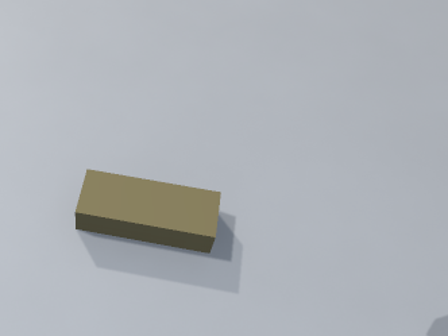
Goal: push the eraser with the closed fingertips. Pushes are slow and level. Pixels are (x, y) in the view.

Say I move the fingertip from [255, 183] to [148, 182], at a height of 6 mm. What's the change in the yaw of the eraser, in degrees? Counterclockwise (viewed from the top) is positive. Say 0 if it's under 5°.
0
